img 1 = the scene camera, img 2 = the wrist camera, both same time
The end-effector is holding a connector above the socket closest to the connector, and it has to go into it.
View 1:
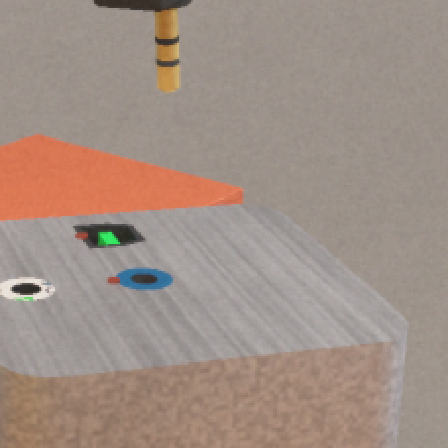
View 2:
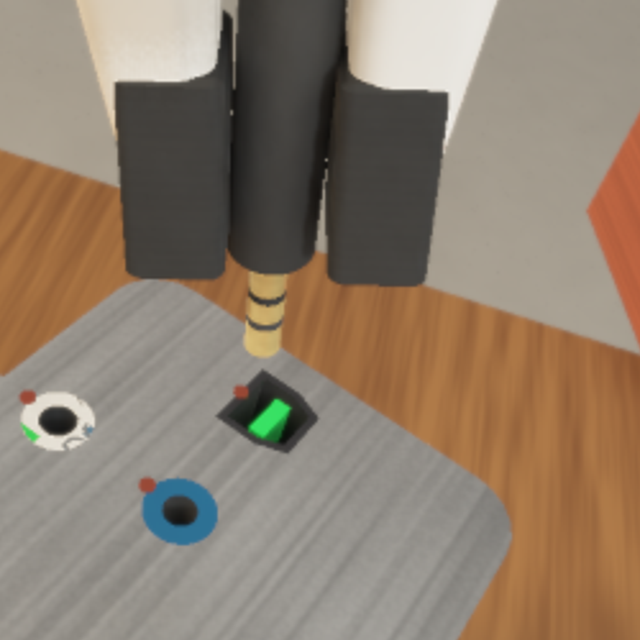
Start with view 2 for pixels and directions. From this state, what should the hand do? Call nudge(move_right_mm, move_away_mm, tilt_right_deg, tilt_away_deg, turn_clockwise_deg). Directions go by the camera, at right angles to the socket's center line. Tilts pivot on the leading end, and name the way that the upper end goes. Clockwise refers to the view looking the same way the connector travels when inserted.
nudge(-3.3, 0.2, 8, 4, 0)
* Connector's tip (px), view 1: (168, 89)
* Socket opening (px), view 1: (144, 279)
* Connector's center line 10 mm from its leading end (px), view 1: (166, 26)
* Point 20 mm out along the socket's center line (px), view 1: (149, 156)
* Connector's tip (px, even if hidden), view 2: (262, 347)
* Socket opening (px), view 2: (180, 510)
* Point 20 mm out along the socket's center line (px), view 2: (211, 401)
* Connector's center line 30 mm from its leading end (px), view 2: (284, 96)
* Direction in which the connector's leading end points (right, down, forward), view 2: [-0.07, 0.73, 0.68]
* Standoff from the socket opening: 30.0 mm
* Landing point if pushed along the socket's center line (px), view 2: (206, 520)
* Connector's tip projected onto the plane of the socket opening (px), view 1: (160, 274)
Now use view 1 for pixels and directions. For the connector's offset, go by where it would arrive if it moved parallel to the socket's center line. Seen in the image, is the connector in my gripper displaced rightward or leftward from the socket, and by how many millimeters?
Rightward, 2.6 mm
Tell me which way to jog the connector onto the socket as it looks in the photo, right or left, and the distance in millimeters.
Left, 2.6 millimeters
